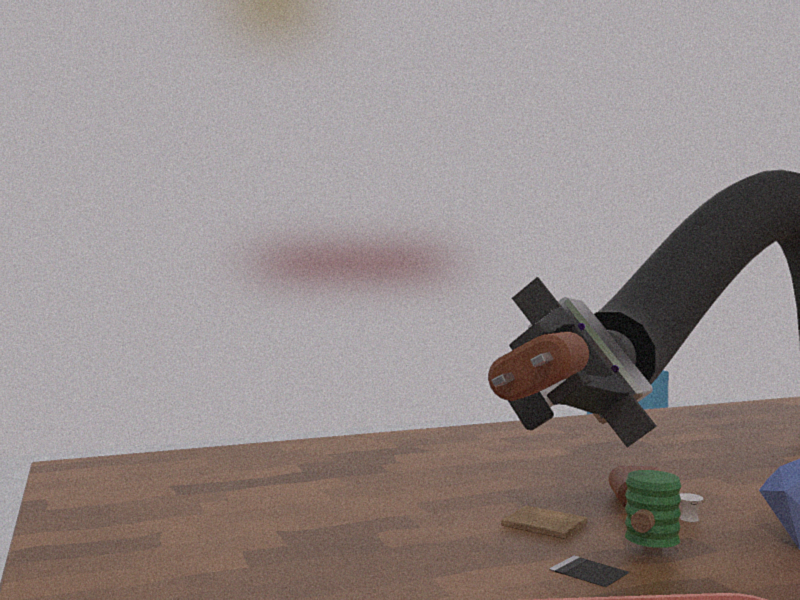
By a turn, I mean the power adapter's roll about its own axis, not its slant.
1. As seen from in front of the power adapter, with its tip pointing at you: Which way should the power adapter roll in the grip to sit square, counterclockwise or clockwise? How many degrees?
11 degrees counterclockwise
